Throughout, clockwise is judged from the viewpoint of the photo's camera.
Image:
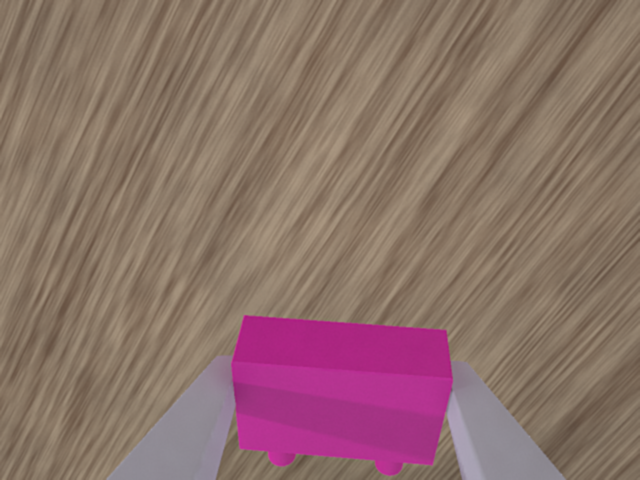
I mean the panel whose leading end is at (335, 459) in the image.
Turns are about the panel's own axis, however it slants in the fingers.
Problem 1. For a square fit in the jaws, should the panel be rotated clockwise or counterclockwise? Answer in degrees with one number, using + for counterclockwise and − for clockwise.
2.2

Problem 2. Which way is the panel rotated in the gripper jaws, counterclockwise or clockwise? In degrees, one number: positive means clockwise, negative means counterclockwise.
2.2
